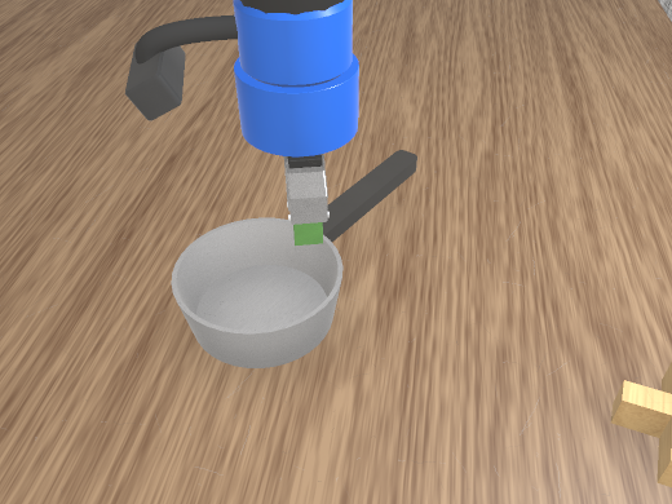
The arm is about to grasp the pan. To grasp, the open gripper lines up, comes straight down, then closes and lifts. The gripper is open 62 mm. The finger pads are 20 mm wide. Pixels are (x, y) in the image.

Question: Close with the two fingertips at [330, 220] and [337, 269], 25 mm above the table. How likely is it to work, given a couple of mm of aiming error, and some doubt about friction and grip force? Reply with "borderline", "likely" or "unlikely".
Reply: unlikely
